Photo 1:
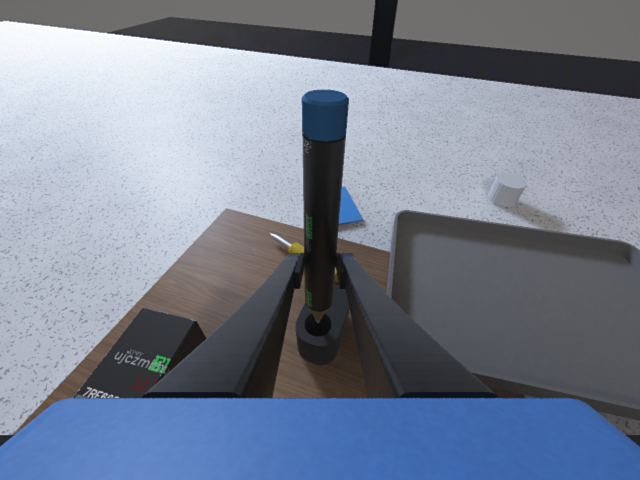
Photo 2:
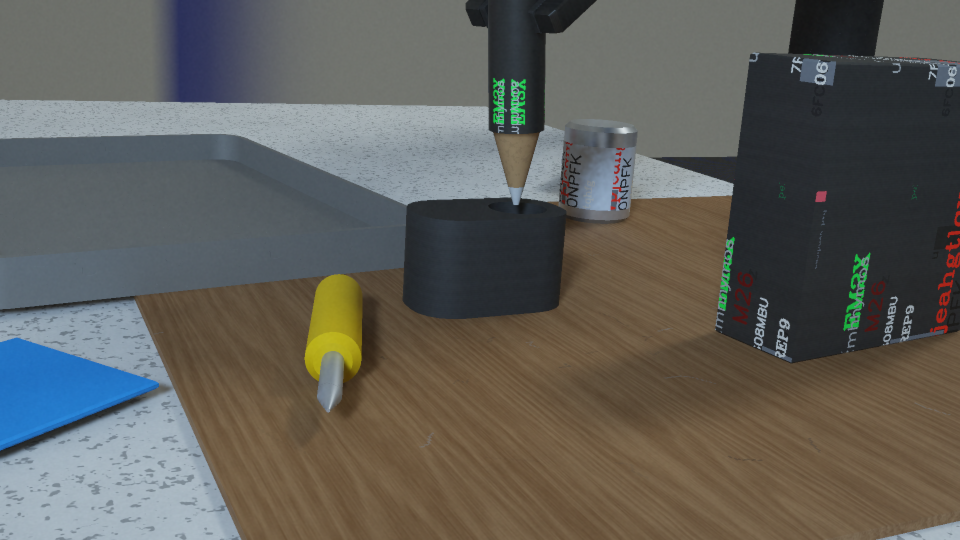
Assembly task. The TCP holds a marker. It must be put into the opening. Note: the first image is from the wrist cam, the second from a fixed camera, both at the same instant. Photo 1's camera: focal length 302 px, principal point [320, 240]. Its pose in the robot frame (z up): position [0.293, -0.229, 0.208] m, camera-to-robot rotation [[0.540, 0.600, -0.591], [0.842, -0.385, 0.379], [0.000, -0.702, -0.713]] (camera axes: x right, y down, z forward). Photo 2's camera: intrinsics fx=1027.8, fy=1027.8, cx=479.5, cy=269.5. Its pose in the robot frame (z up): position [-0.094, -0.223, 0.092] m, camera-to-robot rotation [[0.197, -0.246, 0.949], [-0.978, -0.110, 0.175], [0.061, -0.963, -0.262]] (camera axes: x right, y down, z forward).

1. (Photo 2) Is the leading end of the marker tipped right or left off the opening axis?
right
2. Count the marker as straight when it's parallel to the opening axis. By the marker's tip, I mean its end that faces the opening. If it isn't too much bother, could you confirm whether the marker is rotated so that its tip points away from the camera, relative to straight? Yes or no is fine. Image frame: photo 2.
Yes
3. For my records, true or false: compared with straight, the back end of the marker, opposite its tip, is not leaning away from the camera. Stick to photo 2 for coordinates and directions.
True
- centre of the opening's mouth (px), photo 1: [318, 323]
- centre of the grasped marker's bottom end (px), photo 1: [318, 321]
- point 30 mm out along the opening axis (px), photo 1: [317, 297]
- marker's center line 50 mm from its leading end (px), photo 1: [319, 269]
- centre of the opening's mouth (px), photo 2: [517, 207]
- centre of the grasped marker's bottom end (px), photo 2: [516, 204]
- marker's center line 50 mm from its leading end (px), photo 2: [516, 35]
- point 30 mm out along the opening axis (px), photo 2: [524, 108]
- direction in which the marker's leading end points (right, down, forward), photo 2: [0.01, 0.95, 0.30]
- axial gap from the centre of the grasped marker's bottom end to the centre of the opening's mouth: 1.1 mm
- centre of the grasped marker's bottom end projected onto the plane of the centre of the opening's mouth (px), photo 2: [515, 208]
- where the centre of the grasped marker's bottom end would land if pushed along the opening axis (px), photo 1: [318, 322]
